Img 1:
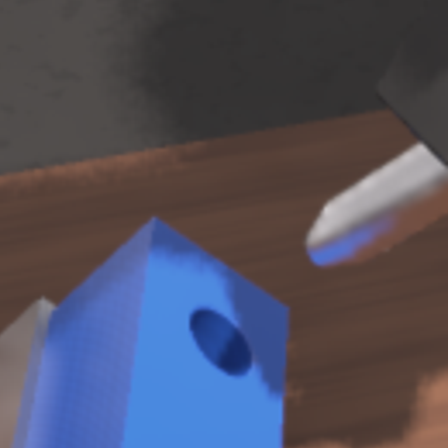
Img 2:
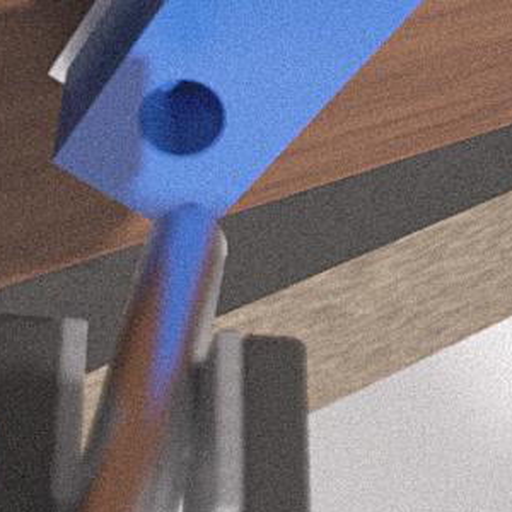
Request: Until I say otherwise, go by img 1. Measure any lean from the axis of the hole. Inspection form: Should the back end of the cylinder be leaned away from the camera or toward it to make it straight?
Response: The back end should be leaned 4° toward the camera.
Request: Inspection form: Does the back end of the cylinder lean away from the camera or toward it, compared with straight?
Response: The back end leans 4° away from the camera.
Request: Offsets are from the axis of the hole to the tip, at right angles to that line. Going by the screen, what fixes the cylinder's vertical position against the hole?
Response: Bring it lower
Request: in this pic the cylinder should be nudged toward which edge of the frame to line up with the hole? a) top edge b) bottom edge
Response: b
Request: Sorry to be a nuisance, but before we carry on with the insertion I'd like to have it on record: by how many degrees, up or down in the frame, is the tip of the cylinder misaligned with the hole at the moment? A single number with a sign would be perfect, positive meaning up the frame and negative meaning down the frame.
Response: +8°
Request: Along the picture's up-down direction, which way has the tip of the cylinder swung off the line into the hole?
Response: Upward
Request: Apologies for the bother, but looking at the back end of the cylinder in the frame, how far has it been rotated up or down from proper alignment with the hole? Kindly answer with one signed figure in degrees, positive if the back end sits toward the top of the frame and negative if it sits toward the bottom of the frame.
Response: -8°
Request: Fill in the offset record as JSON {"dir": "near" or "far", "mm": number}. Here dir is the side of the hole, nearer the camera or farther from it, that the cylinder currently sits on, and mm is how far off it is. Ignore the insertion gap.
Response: {"dir": "near", "mm": 1}
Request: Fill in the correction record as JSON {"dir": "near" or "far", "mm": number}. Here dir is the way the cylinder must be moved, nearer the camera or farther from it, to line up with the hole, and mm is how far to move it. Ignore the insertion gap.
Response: {"dir": "far", "mm": 1}
